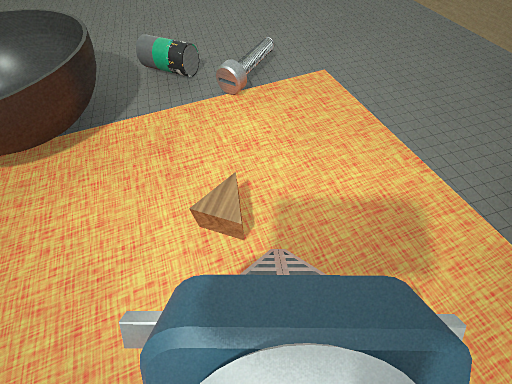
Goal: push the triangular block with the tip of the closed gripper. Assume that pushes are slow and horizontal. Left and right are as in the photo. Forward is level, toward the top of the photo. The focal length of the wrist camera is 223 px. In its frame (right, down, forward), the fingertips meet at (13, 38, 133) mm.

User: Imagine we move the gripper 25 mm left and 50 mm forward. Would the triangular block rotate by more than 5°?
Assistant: Yes

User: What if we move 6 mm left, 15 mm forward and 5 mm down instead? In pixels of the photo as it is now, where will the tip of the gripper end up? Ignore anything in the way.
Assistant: (266, 234)

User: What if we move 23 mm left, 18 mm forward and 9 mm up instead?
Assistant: (239, 220)
